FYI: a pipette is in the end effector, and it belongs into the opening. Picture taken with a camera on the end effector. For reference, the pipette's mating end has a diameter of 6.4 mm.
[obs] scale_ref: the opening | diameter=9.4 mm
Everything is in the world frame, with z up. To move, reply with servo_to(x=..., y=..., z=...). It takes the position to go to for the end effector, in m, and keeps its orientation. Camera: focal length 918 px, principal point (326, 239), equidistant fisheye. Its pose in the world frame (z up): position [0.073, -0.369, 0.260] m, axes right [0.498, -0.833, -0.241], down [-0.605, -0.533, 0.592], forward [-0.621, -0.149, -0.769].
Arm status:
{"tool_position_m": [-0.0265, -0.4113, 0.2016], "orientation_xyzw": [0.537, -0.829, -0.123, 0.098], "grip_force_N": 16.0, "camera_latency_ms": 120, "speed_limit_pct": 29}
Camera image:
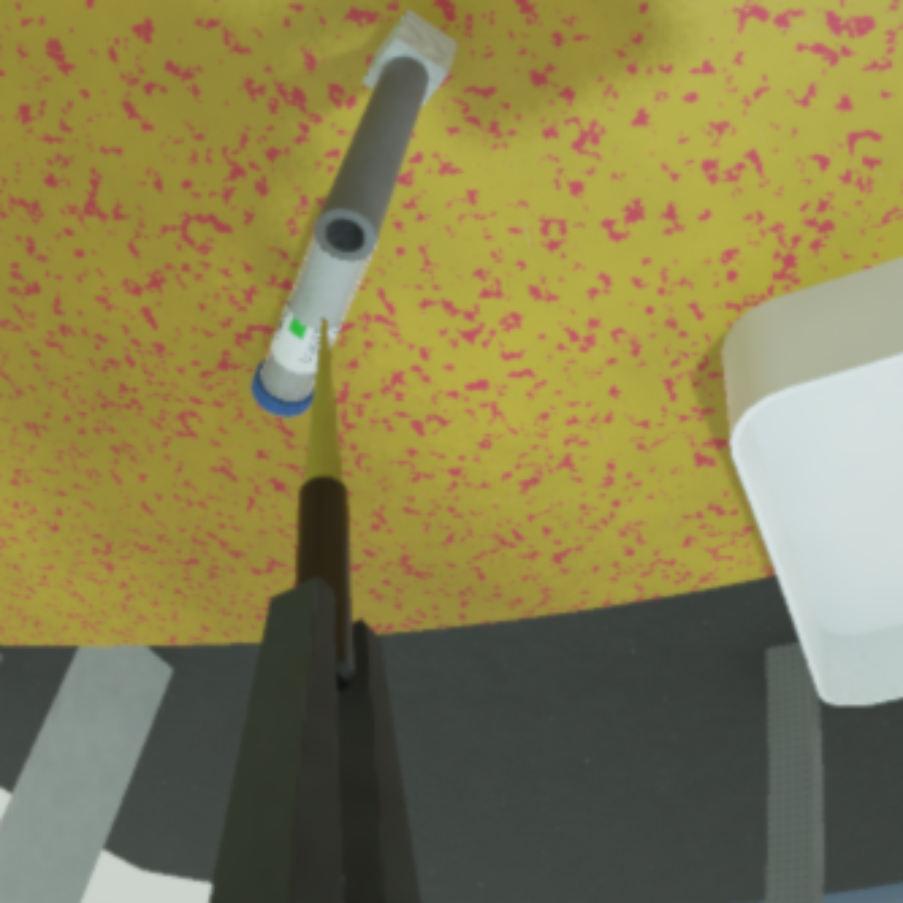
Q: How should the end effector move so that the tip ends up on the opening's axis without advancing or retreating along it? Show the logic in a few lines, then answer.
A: Now at [-0.0265, -0.4113, 0.2016]
Move by [-0.0028, 0.0015, 0.0000]
x: -0.0265 - 0.0028 = -0.0293
y: -0.4113 + 0.0015 = -0.4098
z: 0.2016 + 0.0000 = 0.2016
Answer: servo_to(x=-0.0293, y=-0.4098, z=0.2016)

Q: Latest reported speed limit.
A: 29%
